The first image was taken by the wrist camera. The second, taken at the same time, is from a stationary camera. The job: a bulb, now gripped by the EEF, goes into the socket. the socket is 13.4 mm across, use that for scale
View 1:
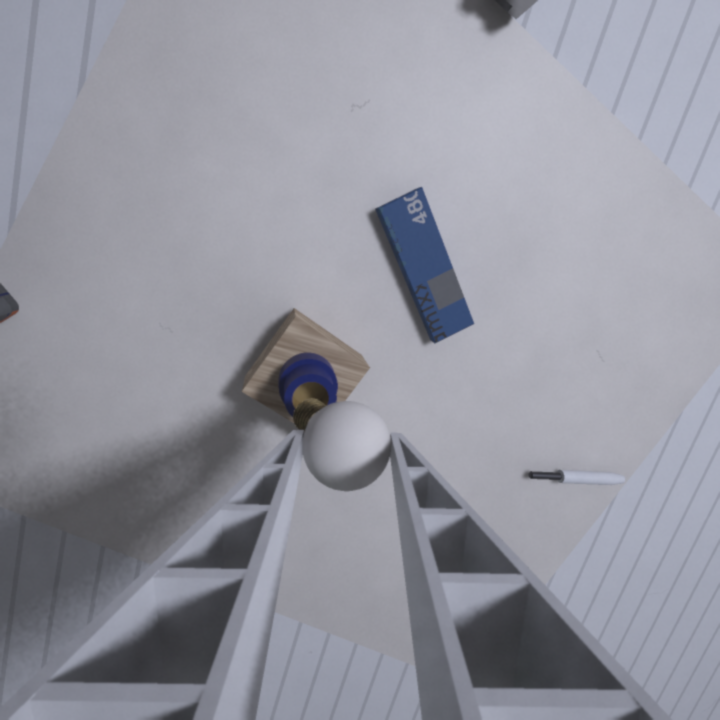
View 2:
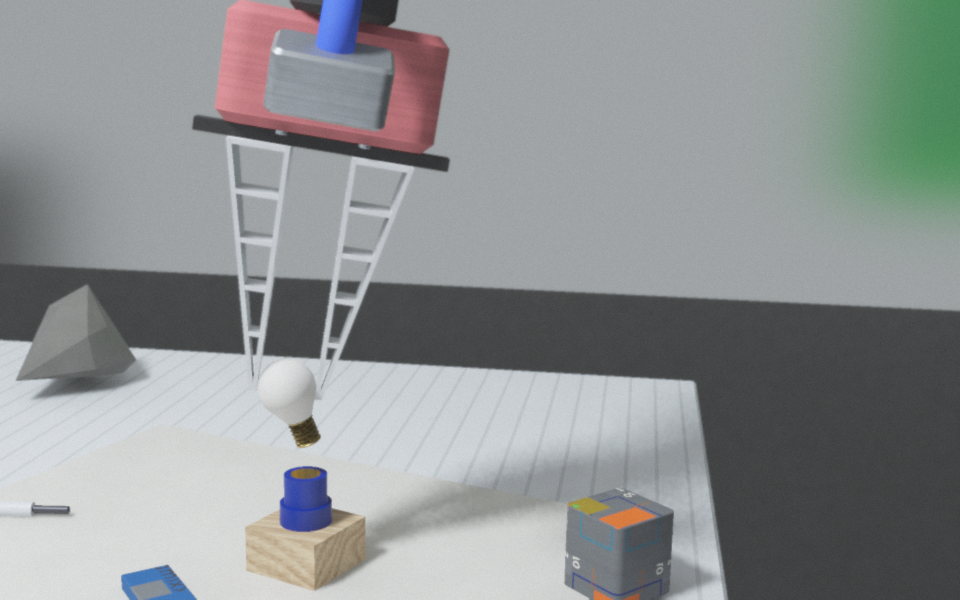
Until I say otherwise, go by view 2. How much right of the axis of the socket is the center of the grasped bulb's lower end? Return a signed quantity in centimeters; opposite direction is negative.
0.17
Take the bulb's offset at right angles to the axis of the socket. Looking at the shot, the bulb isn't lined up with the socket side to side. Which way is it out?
Right
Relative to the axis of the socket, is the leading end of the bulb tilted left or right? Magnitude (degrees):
Right, 20°
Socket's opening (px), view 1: x=310, y=399
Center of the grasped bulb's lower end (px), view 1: x=308, y=414
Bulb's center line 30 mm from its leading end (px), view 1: x=351, y=449
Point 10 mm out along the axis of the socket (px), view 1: x=312, y=409
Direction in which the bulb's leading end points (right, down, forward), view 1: [-0.50, -0.22, 0.84]
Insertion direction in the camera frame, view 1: [-0.17, -0.27, 0.95]
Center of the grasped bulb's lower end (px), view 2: x=309, y=442
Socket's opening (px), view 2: x=305, y=473
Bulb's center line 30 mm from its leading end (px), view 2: x=284, y=381
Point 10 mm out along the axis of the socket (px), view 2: x=305, y=452
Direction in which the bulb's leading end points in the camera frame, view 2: [0.32, 0.91, 0.26]
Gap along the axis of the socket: 1.46 cm
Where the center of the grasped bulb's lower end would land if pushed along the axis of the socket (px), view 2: x=309, y=473
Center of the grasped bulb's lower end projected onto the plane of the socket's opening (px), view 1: x=306, y=399
